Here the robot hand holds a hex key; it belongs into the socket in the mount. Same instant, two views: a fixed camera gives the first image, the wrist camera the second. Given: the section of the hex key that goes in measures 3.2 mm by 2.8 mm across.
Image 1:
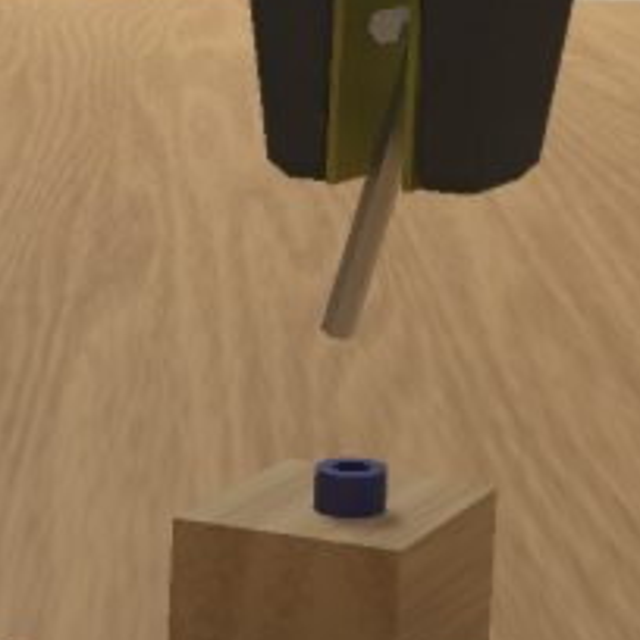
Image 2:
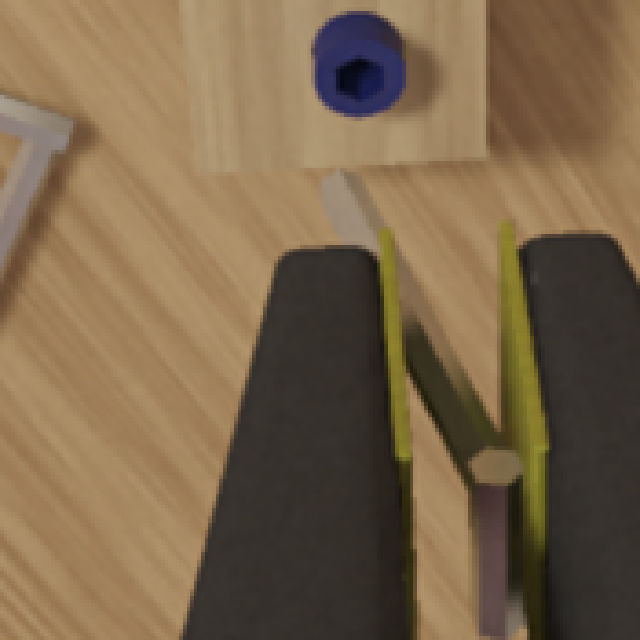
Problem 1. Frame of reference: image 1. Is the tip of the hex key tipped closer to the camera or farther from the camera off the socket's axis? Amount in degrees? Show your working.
If it were straight, the hex key would be seen about 78° from end-on
It's seen about 72° from end-on
Its rear end leans 78 - 72 = 6° closer to the camera, so its tip points farther from the camera
=> Farther, 6 degrees
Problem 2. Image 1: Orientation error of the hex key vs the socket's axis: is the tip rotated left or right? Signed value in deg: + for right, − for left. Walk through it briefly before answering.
Tip at [336, 335]
20 mm back along its center line: [399, 128]
If it were straight, that would be at [347, 116]
The difference has a component of 52.6 px right
At about 11.21 px/mm, that's 52.6 / 11.21 = 4.7 mm
Its rear end leans asin(4.7 / 20) = 14° that way, so its tip points left
=> -14
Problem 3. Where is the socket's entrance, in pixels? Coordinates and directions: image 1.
[351, 467]
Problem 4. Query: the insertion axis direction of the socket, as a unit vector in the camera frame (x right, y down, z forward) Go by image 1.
[-0.05, 1.00, 0.05]
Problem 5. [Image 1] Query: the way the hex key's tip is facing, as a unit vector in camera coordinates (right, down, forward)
[-0.30, 0.95, 0.12]
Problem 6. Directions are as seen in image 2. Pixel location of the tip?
[339, 186]
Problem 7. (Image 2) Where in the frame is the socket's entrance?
[359, 79]
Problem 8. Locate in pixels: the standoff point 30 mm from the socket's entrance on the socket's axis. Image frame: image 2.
[379, 351]
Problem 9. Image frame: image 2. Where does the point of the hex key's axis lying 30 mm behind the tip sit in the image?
[494, 482]
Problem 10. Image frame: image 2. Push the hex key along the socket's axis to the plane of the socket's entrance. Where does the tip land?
[334, 88]
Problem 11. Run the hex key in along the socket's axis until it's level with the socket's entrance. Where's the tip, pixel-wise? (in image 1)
[330, 466]
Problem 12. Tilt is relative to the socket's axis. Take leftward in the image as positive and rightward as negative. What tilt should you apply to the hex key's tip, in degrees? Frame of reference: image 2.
-15°
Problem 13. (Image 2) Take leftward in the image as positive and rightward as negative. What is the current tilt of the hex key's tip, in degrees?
15°
